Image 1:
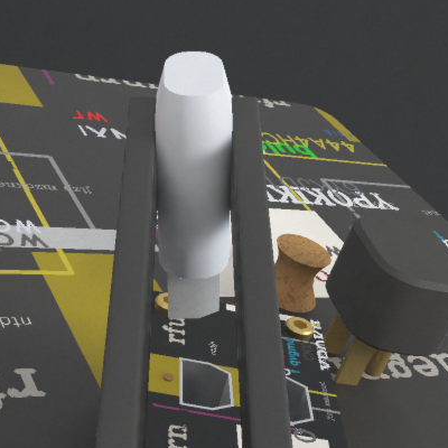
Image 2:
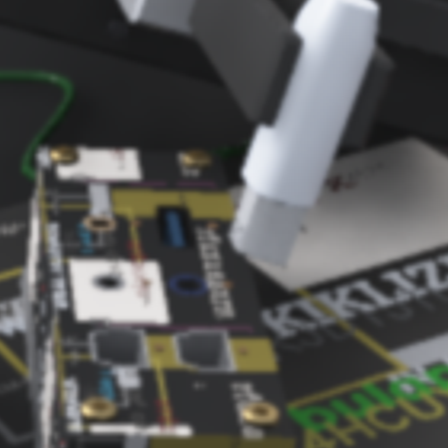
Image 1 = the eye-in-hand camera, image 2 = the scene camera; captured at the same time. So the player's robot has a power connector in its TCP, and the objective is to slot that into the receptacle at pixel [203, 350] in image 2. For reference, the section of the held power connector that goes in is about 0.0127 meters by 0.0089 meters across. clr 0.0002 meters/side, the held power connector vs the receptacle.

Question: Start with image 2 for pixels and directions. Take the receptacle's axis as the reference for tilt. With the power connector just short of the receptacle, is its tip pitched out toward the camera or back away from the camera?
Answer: Out toward the camera
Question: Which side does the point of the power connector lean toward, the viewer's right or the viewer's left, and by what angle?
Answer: The viewer's left, 11°
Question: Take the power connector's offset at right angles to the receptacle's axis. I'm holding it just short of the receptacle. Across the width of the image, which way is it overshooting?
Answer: To the right.
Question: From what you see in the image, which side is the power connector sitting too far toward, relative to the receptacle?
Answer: The right
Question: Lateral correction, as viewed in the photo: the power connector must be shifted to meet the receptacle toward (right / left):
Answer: Left
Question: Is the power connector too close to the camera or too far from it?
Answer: Too far
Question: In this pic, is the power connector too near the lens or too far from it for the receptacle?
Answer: Too far
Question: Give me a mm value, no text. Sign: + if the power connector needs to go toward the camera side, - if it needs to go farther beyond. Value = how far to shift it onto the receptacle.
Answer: 2.5
